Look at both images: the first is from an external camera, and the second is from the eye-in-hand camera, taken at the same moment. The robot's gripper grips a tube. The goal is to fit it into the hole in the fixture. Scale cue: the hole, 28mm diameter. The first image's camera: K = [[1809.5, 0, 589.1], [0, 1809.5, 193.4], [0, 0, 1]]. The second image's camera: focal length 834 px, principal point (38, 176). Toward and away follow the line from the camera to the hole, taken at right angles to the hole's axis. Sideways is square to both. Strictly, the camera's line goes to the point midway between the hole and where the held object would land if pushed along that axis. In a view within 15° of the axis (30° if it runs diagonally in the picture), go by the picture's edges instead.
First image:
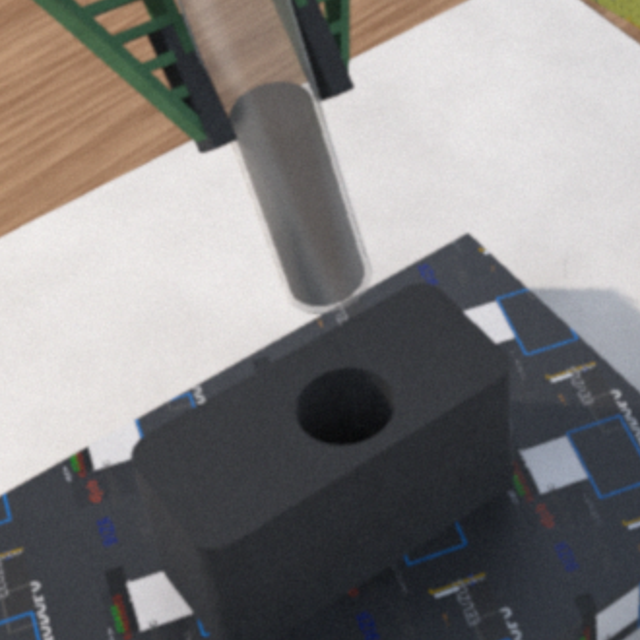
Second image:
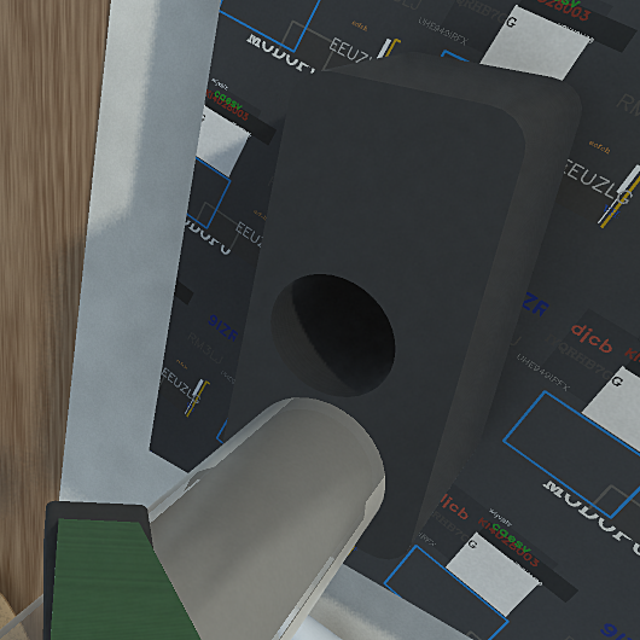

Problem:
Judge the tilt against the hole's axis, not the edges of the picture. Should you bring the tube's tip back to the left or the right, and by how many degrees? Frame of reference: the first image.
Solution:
The left, 7°

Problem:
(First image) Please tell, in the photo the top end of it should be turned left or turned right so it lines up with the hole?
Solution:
right

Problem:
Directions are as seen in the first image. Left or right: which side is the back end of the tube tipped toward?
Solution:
Left

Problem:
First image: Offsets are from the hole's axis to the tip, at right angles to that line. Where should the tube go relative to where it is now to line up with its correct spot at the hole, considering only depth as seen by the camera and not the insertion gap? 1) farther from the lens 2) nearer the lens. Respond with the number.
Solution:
2

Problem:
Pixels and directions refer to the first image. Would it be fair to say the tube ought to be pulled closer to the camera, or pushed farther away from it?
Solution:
pulled

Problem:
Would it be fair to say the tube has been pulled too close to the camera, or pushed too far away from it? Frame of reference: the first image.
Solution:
pushed
